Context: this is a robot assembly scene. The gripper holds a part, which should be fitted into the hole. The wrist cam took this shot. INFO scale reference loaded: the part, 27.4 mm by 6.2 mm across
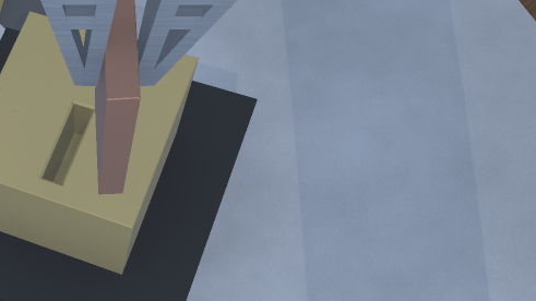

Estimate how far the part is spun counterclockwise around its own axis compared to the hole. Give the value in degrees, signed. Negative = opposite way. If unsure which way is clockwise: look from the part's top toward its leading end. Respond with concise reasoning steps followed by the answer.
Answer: Across its leading end, its midline runs from (96, 146) to (120, 145)
Matched to the hole, that would run from (97, 142) to (119, 149)
So it's rolled about 23° counterclockwise
Answer: 23
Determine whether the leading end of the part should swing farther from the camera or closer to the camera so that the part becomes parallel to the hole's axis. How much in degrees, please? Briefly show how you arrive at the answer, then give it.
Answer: Leading end at (108, 145)
30 mm back along its center line: (115, 82)
If it were straight, that would be at (115, 76)
The difference has a component of 5.8 px closer to the camera
At about 4.02 px/mm, that's 5.8 / 4.02 = 1.4 mm
Its top leans asin(1.4 / 30) = 3° that way, so its leading end points farther from the camera
Answer: 3 deg closer
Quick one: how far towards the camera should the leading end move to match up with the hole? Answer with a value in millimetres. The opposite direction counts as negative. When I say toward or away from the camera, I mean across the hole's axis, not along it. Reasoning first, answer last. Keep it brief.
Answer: Leading end at (108, 145), hole at (68, 142)
Gap along the axis ≈ 25.3 mm
Pushed straight in, it lands at (104, 187)
Its miss has a component of 44.6 px closer to the camera
Scale that way ≈ 2.94 px/mm
Offset = 44.6 / 2.94 = 15.2 mm
Answer: -15.2
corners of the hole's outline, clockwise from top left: (74, 102), (93, 108), (61, 183), (41, 177)
